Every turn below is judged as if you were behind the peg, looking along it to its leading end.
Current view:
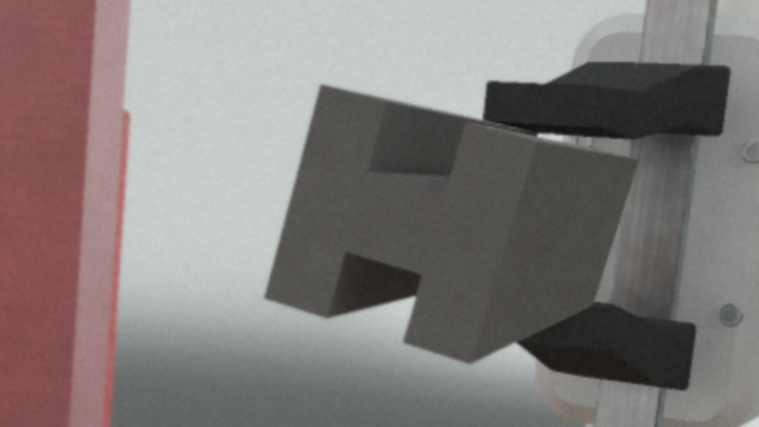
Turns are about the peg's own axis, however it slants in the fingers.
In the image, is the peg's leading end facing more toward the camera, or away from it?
toward
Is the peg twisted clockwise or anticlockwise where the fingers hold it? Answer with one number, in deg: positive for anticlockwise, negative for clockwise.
11
